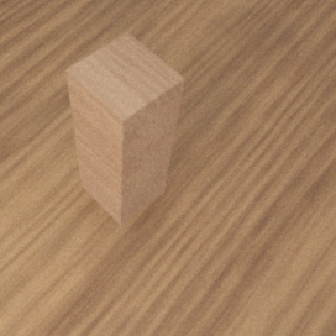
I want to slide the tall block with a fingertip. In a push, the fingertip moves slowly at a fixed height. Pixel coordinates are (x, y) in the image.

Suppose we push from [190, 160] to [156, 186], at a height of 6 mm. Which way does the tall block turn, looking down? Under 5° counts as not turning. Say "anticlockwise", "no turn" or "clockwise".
clockwise

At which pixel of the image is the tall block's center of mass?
[123, 141]
